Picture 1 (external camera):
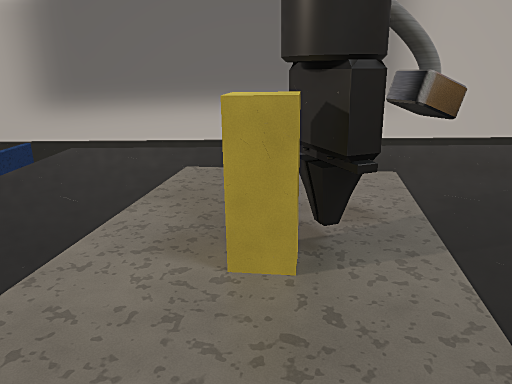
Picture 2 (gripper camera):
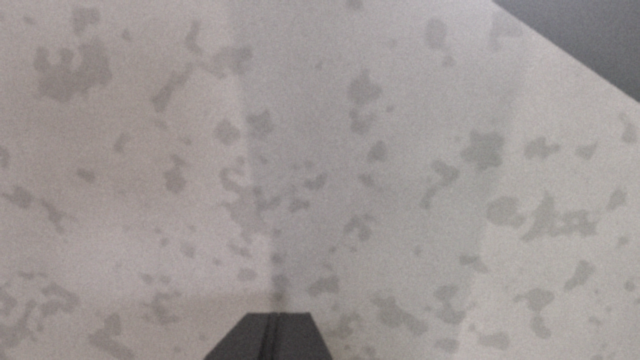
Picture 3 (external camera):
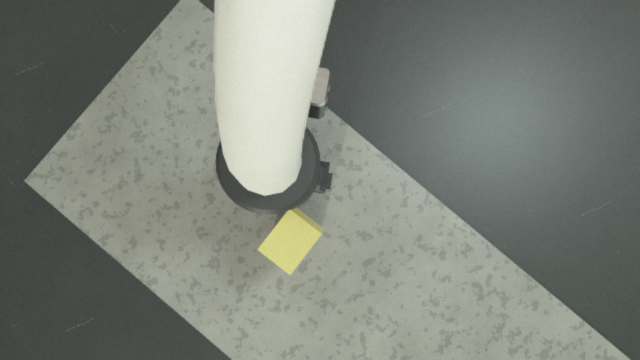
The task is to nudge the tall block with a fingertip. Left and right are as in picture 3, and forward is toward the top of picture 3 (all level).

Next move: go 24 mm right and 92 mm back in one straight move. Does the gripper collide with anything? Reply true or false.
true
